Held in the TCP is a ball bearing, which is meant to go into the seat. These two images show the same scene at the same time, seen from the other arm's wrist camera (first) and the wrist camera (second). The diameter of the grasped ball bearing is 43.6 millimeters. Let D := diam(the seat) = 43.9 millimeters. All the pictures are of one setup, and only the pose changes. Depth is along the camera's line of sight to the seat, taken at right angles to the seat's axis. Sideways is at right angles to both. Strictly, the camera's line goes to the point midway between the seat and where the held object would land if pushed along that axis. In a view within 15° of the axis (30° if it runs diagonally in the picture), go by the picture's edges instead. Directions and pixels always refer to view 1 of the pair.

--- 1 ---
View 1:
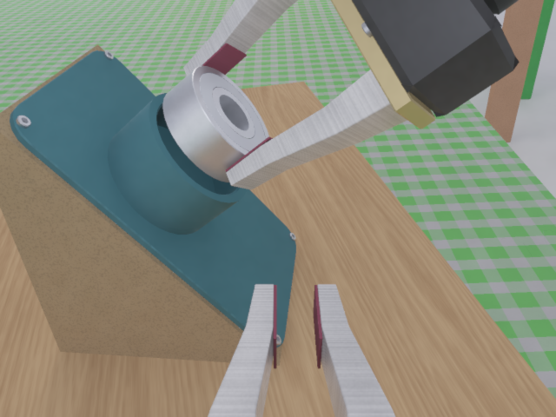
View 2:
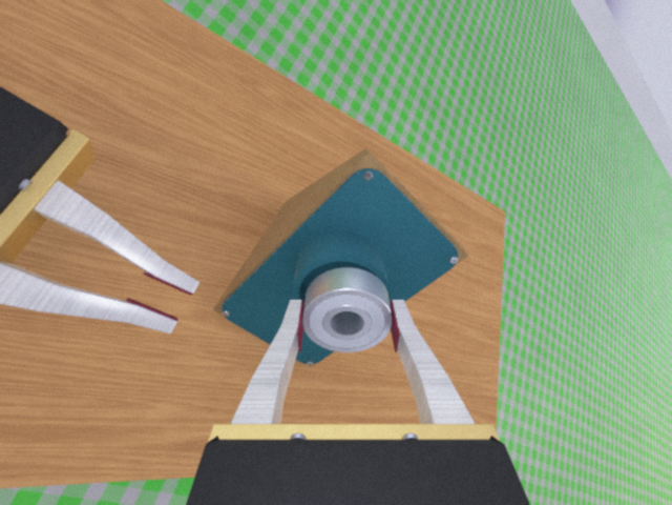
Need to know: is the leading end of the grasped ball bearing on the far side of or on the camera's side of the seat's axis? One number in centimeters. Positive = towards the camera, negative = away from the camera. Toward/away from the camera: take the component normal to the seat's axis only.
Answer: -0.17

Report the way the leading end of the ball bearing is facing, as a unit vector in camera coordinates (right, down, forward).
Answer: [-0.76, 0.49, 0.43]

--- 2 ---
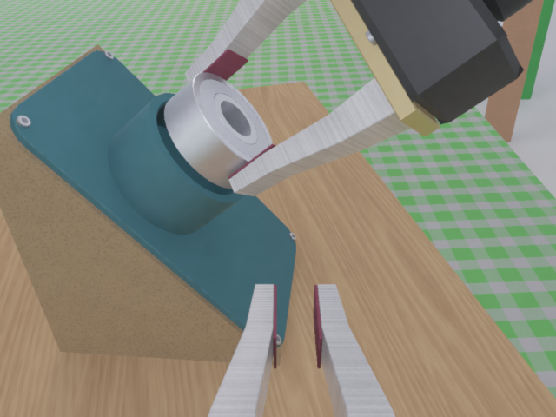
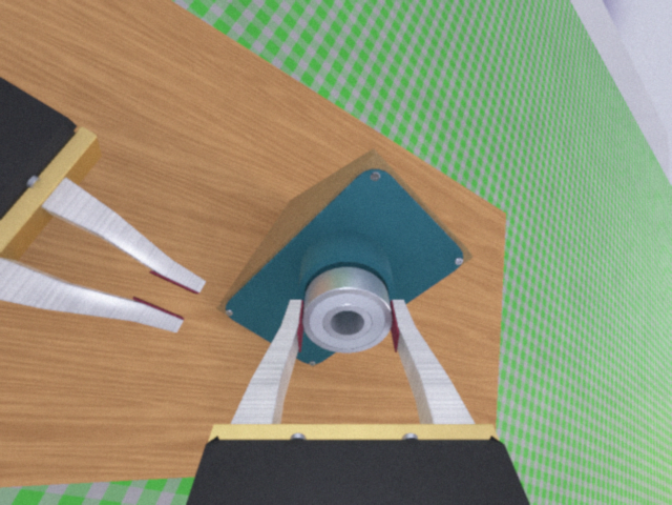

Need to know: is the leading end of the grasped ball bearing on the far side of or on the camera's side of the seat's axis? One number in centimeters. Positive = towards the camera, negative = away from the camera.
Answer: 0.00

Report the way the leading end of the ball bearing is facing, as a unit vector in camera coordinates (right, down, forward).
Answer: [-0.74, 0.51, 0.44]

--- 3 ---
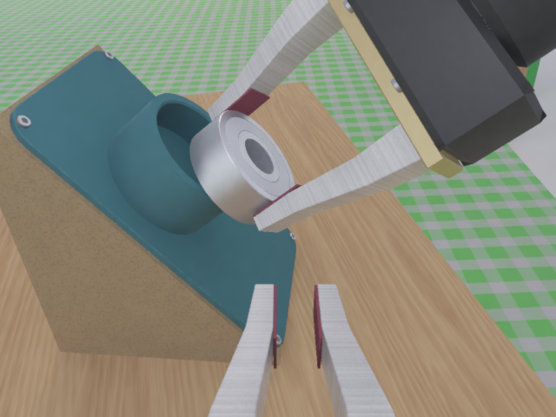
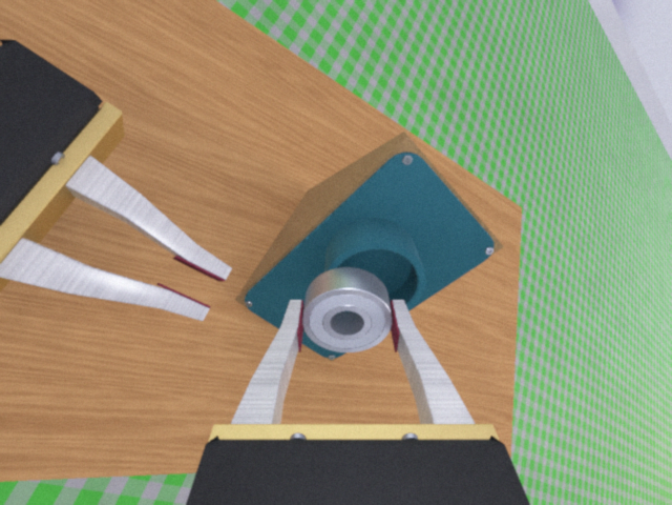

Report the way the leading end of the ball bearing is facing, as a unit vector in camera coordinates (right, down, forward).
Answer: [-0.75, 0.50, 0.44]
